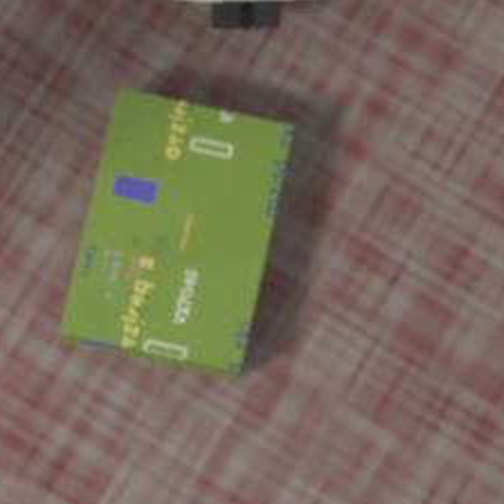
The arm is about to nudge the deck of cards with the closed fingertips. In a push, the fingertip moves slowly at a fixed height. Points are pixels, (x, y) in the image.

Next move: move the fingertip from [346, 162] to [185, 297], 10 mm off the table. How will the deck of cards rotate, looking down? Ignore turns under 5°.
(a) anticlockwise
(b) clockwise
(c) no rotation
b
